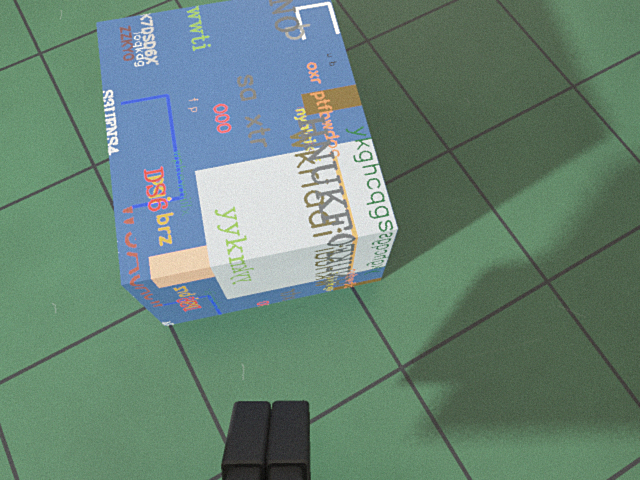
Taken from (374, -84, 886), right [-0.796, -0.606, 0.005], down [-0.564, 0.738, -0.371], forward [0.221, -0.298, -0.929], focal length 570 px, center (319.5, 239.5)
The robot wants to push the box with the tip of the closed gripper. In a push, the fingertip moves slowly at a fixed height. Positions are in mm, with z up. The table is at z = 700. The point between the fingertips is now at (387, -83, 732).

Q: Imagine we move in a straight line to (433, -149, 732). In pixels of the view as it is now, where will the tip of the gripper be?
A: (293, 162)

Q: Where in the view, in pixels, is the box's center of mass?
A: (244, 157)

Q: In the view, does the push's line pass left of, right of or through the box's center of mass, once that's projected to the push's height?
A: Right of it

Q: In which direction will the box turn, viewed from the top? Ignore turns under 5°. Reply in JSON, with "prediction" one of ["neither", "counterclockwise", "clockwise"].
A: {"prediction": "counterclockwise"}

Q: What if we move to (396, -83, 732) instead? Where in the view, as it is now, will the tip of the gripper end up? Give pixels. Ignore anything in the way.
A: (244, 417)

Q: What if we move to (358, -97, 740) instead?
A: (403, 466)

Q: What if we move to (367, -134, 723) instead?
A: (440, 335)
